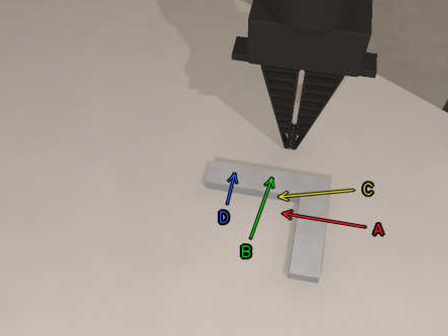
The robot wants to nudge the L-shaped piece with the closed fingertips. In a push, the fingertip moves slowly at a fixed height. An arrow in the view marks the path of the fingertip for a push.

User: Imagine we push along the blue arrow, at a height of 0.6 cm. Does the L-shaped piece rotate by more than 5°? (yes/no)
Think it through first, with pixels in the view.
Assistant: The push goes from (227, 203) to (234, 173).
In the view, it goes mostly up.
The center of mass is at (283, 204).
The push's line passes left of the center of mass.
Pushing up, left of the center of mass, turns it clockwise.
Answer: yes
